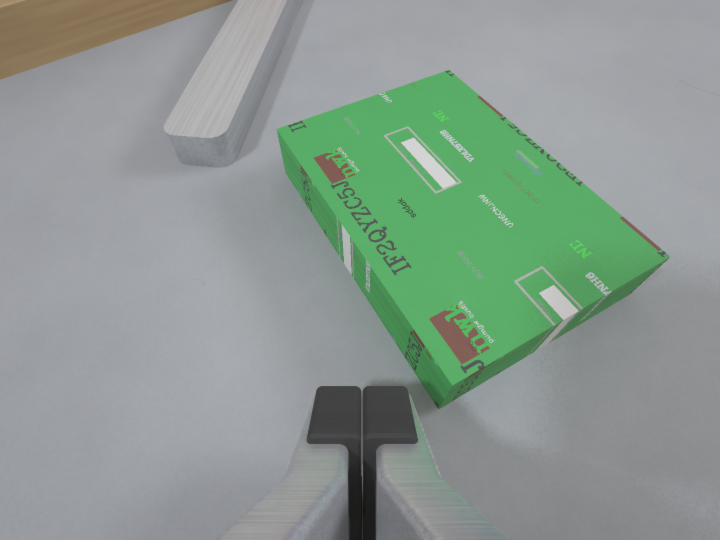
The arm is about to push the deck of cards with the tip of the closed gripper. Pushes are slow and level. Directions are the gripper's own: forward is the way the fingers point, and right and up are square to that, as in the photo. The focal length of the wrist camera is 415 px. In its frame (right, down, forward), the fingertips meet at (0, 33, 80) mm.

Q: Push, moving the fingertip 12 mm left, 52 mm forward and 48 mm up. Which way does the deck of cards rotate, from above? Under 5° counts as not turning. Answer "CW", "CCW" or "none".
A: CW
